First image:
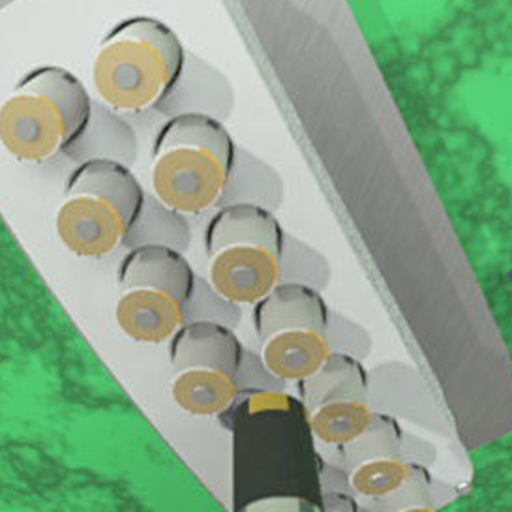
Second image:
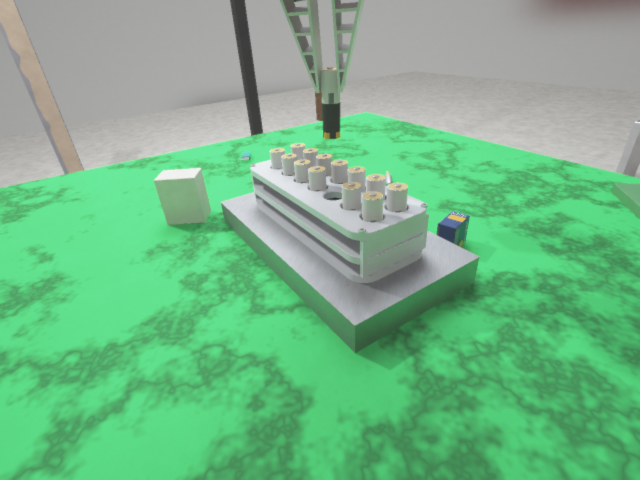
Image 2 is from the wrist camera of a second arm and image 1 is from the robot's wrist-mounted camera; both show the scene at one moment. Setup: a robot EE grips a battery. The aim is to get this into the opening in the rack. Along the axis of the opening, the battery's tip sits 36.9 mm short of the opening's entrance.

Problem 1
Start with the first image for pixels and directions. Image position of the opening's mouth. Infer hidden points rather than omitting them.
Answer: [251, 415]
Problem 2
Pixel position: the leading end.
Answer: [271, 419]
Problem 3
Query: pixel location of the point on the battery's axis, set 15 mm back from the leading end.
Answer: [275, 474]
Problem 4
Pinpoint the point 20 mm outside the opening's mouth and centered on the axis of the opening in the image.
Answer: [251, 469]
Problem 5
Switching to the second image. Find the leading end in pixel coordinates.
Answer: [331, 137]
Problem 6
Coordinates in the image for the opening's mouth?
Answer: [333, 195]
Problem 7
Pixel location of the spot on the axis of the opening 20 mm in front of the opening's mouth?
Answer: [332, 171]
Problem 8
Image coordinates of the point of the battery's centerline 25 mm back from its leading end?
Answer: [331, 104]
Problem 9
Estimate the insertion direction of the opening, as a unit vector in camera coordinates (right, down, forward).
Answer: [0.06, 0.86, 0.51]
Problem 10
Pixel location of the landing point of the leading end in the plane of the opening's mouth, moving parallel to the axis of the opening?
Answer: [333, 180]
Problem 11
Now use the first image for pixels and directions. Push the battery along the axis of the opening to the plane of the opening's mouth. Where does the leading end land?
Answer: [267, 316]
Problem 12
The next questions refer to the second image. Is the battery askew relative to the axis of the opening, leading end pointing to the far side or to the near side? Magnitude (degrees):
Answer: 0°
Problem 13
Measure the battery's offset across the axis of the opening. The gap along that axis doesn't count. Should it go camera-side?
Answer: Yes.
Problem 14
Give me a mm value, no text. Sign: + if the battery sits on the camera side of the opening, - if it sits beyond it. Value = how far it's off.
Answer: -31
